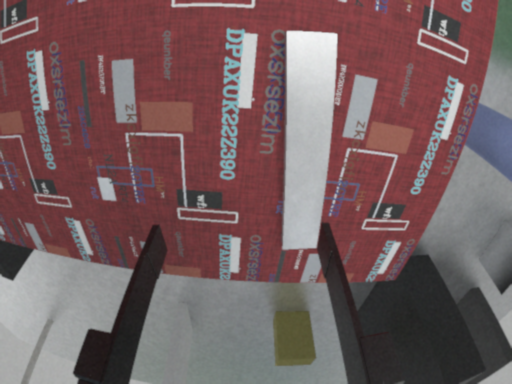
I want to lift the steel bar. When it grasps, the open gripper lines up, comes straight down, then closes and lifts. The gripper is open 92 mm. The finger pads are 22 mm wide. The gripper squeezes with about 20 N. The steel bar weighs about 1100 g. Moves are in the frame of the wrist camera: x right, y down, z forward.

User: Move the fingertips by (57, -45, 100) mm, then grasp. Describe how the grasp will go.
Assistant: It's held firmly, and lifts cleanly.
